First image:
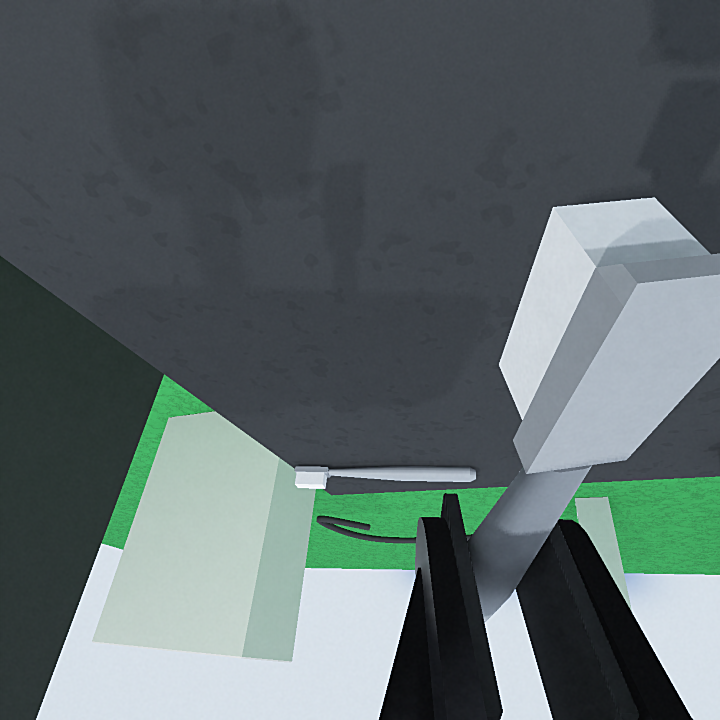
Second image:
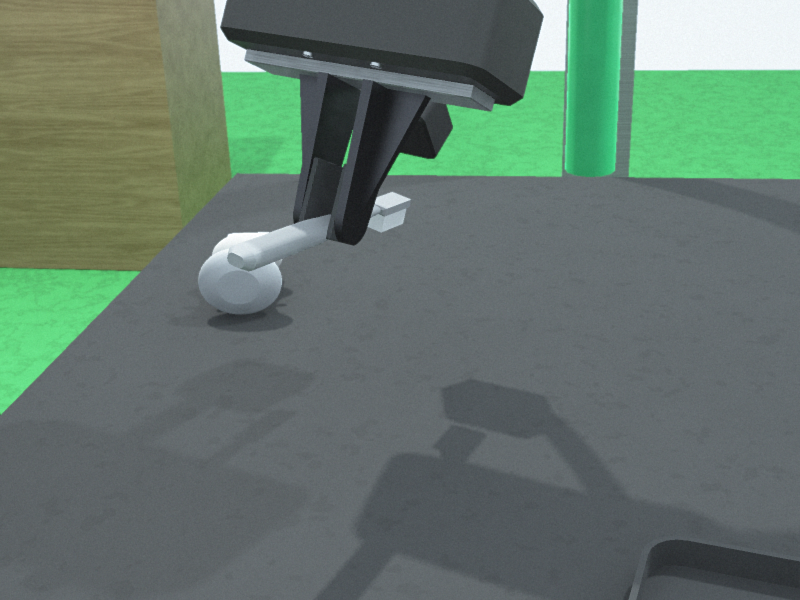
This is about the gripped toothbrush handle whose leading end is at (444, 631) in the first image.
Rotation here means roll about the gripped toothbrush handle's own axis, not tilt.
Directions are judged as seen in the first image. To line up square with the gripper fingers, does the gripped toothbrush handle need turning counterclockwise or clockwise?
clockwise

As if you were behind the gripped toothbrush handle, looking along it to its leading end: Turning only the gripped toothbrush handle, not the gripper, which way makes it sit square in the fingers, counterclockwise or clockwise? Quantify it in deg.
clockwise, 9 degrees

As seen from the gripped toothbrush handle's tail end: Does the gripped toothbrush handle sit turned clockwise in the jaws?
no
